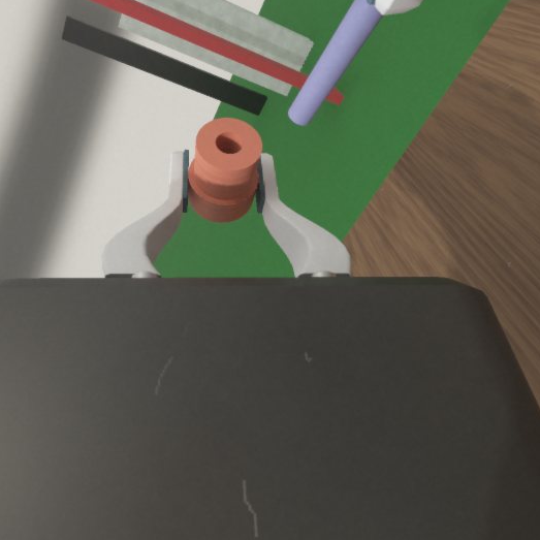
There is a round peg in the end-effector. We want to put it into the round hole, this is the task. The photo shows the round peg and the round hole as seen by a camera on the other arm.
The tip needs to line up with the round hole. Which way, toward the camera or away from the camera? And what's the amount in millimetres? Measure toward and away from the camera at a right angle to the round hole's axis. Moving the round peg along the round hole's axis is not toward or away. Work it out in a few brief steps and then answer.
Tip at [299, 115], round hole at [229, 143]
Gap along the axis ≈ 4.7 mm
Pushed straight in, it lands at [295, 127]
Its miss has a component of 31.5 px away from the camera
Scale that way ≈ 2.97 px/mm
Offset = 31.5 / 2.97 = 10.6 mm
Answer: 10.6 mm toward
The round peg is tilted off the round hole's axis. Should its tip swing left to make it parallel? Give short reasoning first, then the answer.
Tip at [299, 115]
30 mm back along its center line: [363, 16]
If it were straight, that would be at [338, 9]
The difference has a component of 26.9 px right
At about 5.22 px/mm, that's 26.9 / 5.22 = 5.2 mm
Its rear end leans asin(5.2 / 30) = 10° that way, so its tip points left
Answer: No
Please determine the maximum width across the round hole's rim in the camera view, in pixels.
28
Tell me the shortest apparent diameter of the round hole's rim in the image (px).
21
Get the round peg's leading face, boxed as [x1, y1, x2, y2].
[288, 106, 310, 125]
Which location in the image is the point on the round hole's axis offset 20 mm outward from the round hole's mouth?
[239, 82]
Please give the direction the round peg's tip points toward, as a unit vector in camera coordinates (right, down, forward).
[-0.28, 0.50, 0.82]
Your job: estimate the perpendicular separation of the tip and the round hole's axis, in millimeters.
18.6
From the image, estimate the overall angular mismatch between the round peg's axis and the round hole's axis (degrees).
10
